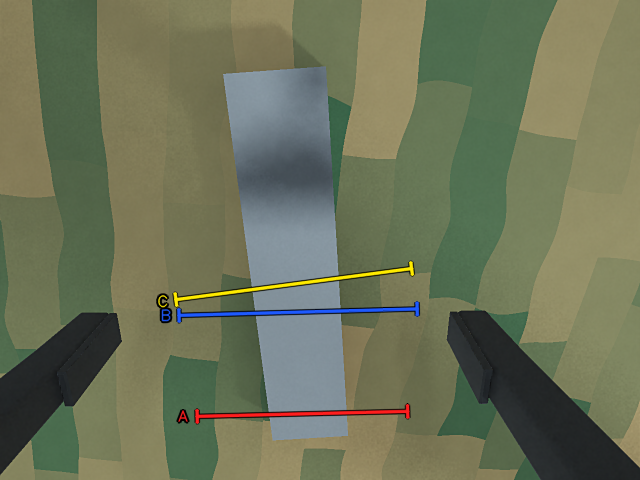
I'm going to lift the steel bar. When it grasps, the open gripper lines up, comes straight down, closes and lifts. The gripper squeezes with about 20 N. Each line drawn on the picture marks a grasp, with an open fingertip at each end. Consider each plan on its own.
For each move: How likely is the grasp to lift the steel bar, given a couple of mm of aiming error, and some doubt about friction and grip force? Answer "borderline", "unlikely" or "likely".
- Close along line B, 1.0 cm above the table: likely
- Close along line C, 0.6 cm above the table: likely
